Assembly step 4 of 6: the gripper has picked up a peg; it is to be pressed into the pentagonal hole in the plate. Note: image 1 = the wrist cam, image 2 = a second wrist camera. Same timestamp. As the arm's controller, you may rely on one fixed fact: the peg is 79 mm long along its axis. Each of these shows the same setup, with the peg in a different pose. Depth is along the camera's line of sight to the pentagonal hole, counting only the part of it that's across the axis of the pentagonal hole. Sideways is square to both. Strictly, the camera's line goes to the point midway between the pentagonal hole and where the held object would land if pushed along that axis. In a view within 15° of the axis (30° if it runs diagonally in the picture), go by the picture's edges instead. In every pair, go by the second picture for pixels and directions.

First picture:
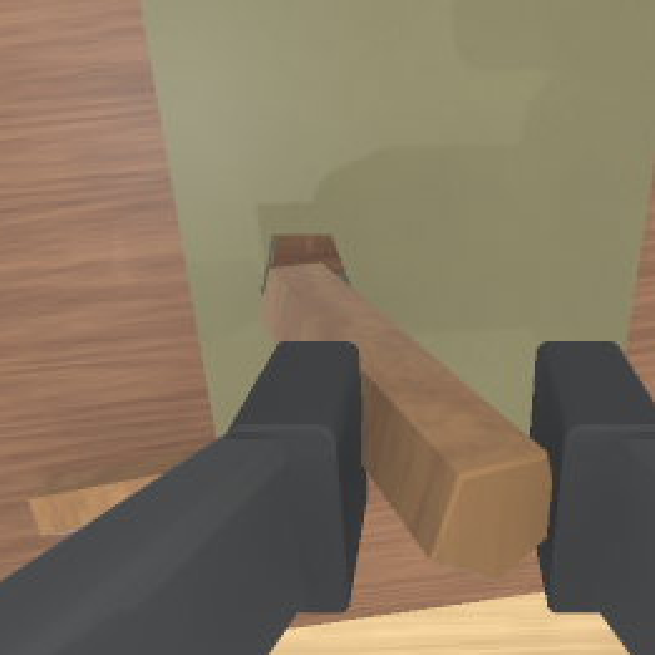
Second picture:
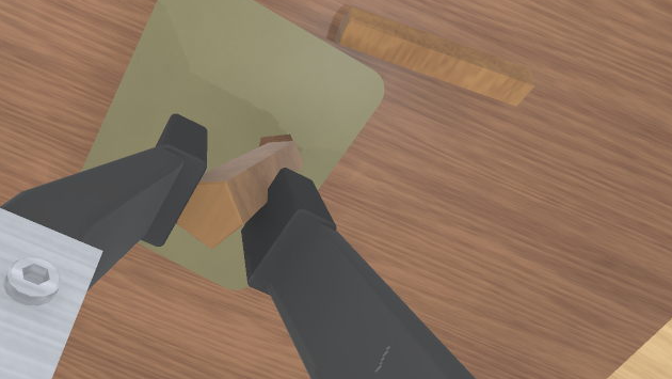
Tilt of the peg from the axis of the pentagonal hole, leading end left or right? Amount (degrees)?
Right, 14°

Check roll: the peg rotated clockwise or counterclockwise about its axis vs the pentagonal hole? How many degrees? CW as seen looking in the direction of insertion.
Counterclockwise, 1°

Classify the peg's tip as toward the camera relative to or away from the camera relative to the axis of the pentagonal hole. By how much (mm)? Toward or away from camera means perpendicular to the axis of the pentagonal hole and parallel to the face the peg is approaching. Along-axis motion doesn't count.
Toward, 1 mm

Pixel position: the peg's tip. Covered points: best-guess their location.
[283, 159]

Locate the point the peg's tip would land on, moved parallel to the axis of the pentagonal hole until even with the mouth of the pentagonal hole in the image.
[281, 150]

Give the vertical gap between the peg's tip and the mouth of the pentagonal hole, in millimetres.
10 mm

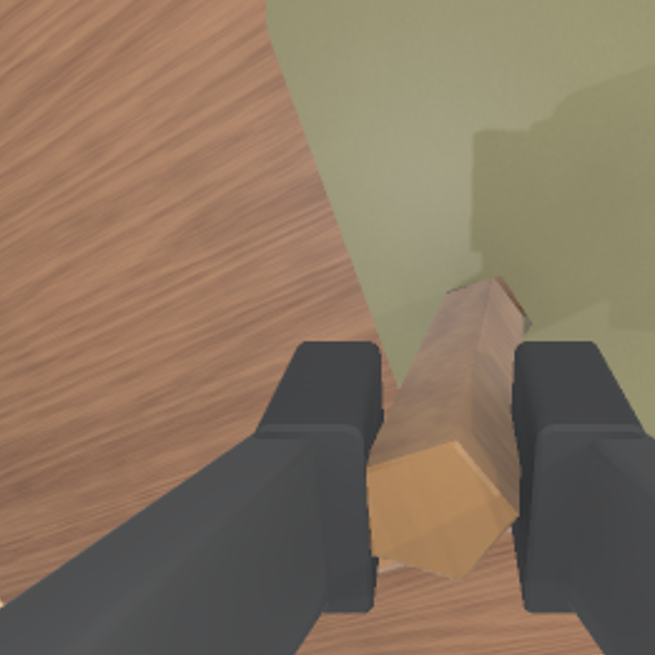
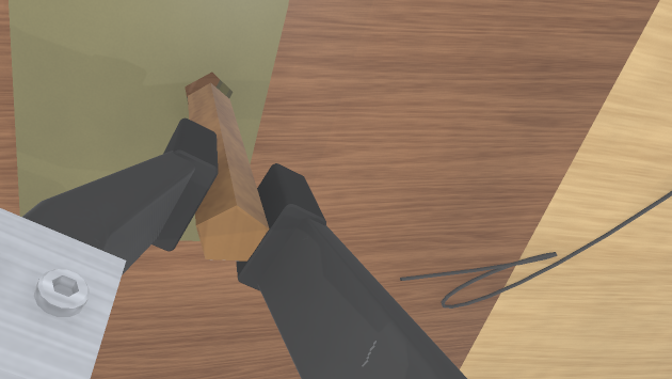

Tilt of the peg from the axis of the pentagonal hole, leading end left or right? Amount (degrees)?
Right, 6°

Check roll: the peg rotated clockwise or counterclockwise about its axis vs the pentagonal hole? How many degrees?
Counterclockwise, 3°

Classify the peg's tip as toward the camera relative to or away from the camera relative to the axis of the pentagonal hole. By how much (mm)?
Away, 1 mm

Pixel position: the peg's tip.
[208, 103]

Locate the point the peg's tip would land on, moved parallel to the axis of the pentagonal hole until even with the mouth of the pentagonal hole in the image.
[206, 101]

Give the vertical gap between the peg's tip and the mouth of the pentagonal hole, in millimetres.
3 mm

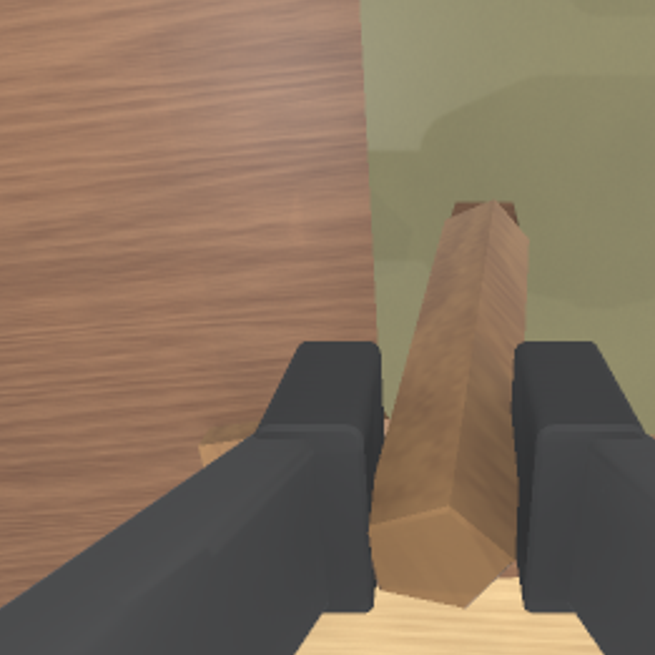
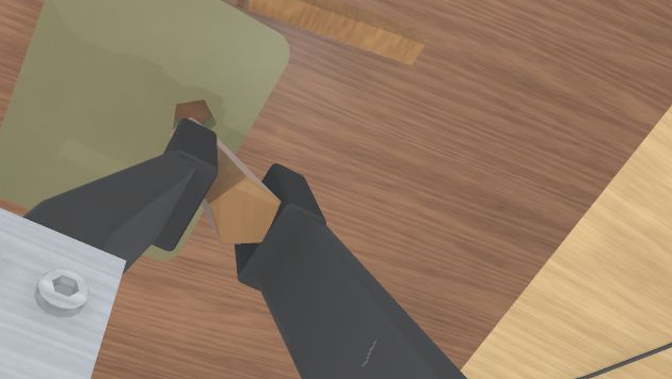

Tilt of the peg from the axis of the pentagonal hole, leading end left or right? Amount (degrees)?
Left, 8°

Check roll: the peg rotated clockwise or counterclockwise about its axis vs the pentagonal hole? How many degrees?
Counterclockwise, 25°

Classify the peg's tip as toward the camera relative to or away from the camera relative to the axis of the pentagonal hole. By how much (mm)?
Away, 3 mm

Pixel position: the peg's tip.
[190, 137]

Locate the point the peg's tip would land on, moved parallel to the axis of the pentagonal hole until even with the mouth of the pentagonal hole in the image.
[190, 128]

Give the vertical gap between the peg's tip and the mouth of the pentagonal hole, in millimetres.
13 mm

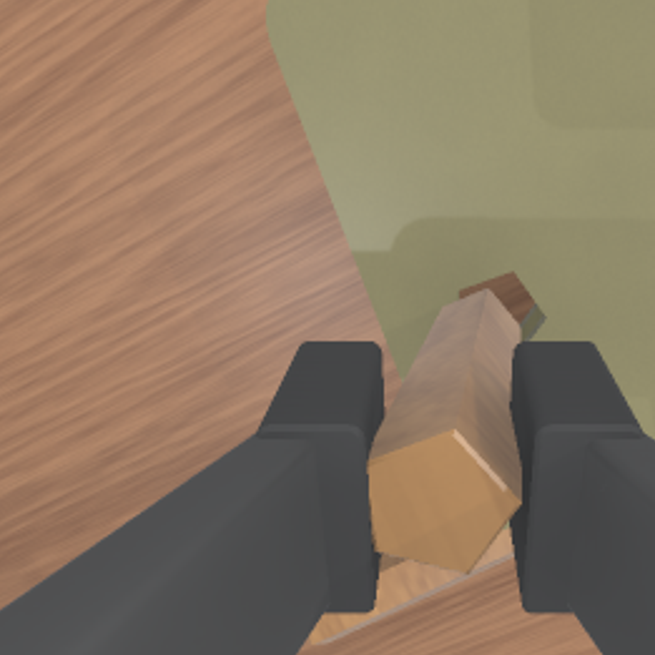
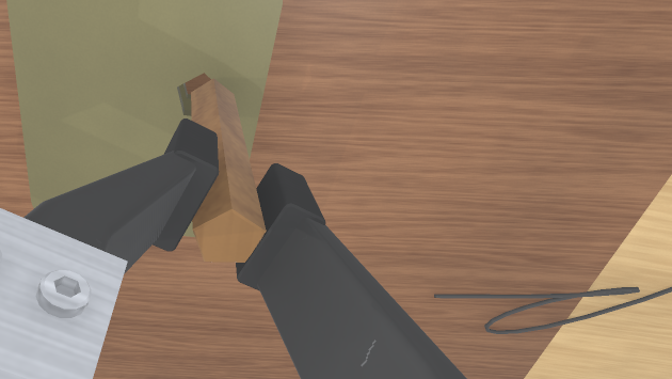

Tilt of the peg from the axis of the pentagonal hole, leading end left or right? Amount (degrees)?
Left, 4°

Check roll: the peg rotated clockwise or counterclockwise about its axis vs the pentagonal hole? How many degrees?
Counterclockwise, 4°

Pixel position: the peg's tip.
[212, 99]

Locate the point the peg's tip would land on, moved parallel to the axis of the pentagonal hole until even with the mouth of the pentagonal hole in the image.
[212, 98]

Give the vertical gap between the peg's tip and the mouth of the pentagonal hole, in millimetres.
1 mm

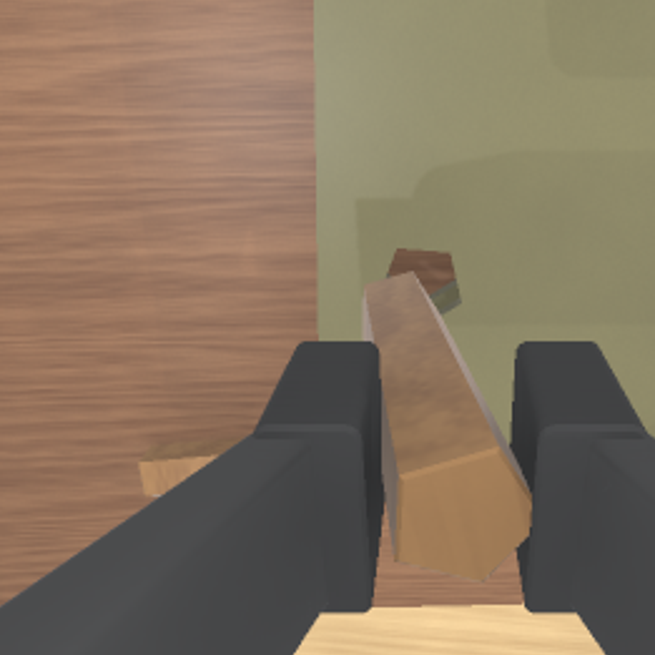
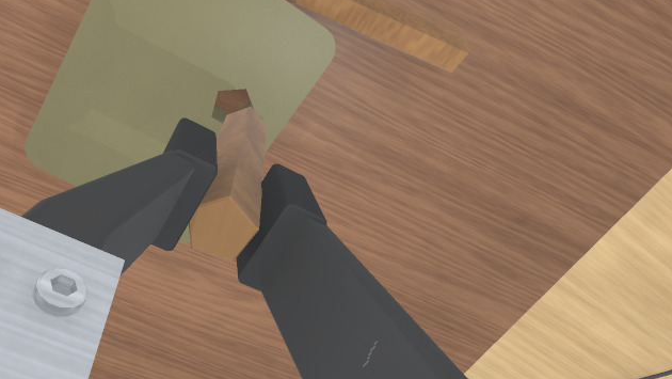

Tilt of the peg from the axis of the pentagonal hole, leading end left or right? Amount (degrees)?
Right, 8°

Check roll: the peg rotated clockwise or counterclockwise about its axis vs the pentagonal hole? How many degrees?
Counterclockwise, 18°

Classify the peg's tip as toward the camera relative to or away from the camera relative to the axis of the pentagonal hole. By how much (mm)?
Away, 3 mm

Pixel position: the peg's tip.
[245, 126]

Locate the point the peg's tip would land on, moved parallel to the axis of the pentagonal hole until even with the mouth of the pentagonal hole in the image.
[241, 113]

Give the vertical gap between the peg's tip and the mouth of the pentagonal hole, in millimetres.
18 mm
